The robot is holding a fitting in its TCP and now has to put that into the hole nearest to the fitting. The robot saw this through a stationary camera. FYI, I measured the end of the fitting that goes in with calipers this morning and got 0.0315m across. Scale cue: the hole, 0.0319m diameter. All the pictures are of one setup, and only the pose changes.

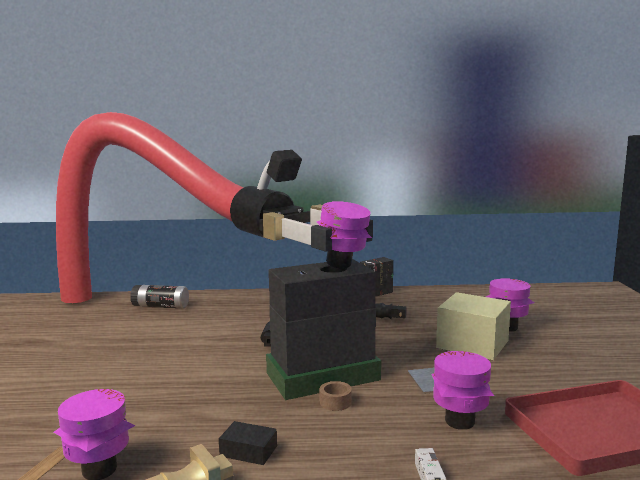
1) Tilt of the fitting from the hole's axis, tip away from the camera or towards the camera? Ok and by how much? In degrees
away, 9°

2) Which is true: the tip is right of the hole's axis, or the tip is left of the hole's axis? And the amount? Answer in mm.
right, 7 mm
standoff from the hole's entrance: 6 mm

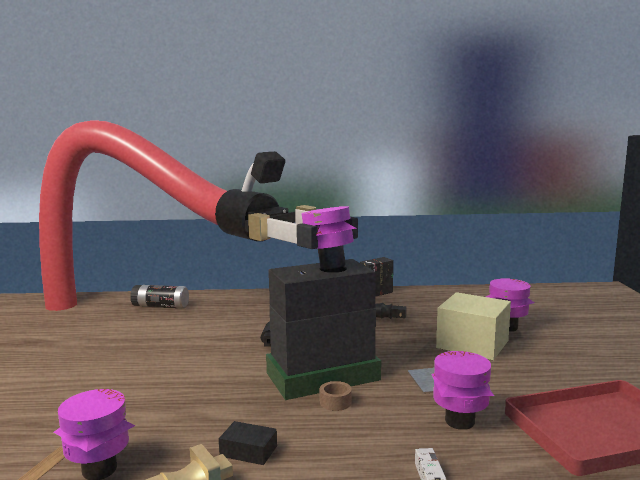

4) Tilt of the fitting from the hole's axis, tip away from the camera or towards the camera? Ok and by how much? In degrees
towards, 6°

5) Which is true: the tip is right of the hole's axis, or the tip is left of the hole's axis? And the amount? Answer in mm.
0 mm
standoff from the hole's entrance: 3 mm

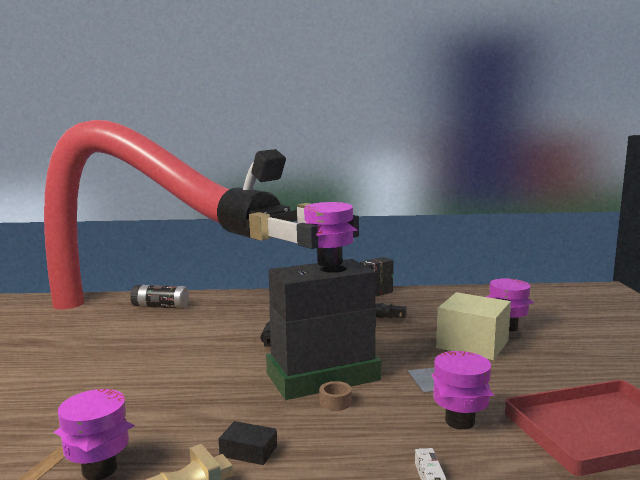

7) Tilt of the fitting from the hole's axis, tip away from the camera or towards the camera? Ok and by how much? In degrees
away, 2°

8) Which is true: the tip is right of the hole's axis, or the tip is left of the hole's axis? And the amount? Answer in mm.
left, 4 mm
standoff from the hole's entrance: 7 mm

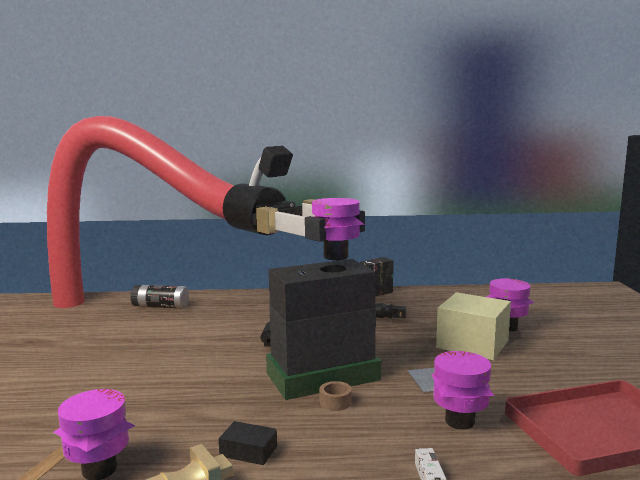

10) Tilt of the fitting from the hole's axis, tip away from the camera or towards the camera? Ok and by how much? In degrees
towards, 1°

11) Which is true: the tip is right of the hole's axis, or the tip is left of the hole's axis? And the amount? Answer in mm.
right, 3 mm
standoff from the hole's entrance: 11 mm

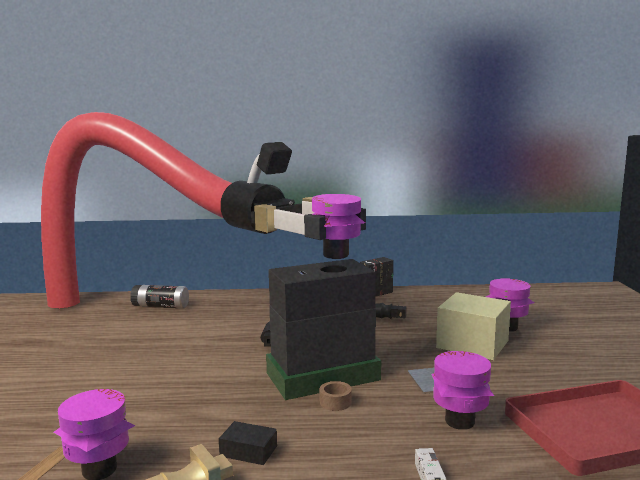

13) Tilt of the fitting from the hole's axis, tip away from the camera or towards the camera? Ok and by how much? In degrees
away, 2°

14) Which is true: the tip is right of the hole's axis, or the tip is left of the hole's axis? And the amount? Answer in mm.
right, 3 mm
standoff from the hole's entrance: 18 mm

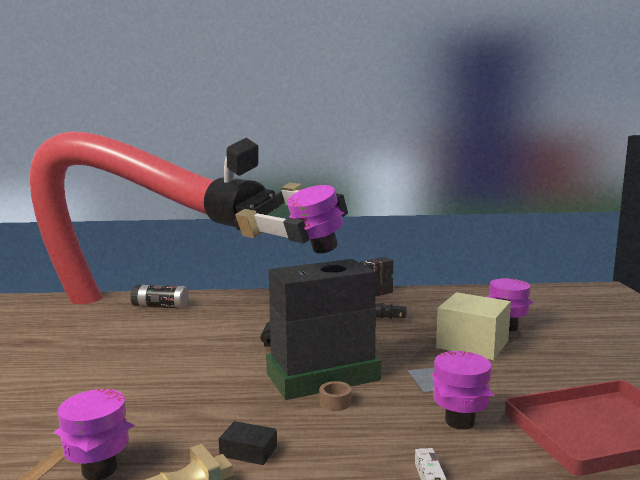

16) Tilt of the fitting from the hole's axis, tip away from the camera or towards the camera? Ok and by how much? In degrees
away, 13°

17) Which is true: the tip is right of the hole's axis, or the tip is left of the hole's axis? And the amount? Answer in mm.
left, 9 mm
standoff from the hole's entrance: 26 mm

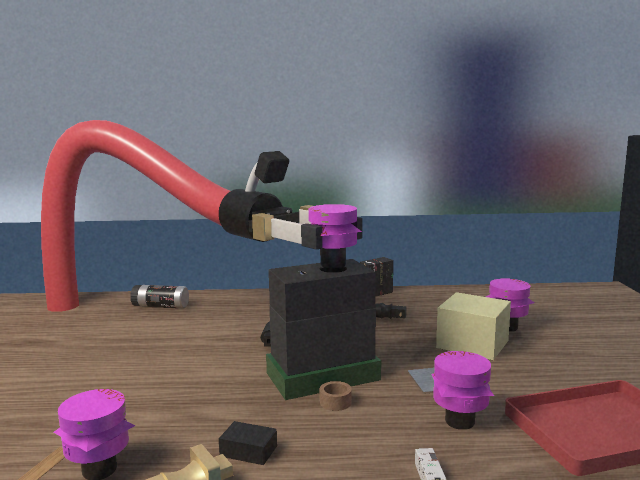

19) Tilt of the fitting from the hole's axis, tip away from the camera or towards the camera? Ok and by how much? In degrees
0°

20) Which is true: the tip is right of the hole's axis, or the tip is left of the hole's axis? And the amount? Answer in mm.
0 mm
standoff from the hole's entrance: 5 mm
